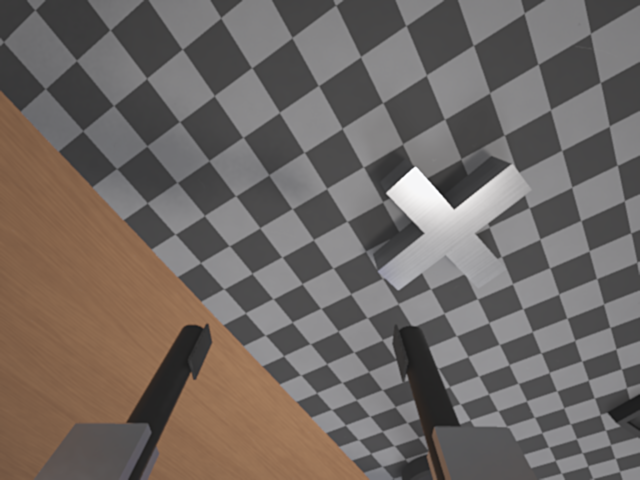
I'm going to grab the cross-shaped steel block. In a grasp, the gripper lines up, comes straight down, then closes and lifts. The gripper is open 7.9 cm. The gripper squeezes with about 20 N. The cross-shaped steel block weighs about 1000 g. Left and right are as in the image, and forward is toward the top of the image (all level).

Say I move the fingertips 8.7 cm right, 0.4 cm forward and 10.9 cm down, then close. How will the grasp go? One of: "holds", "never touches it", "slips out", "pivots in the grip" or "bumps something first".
holds

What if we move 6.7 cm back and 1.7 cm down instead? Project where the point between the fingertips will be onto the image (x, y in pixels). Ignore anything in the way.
[306, 402]

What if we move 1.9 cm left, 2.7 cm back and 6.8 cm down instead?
[281, 292]

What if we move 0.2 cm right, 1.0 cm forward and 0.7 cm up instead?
[305, 326]

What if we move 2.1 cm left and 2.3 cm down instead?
[262, 300]

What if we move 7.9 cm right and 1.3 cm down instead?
[472, 316]

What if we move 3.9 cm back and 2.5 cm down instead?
[306, 354]

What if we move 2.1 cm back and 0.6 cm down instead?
[303, 358]

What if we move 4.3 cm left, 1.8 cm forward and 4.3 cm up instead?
[139, 389]
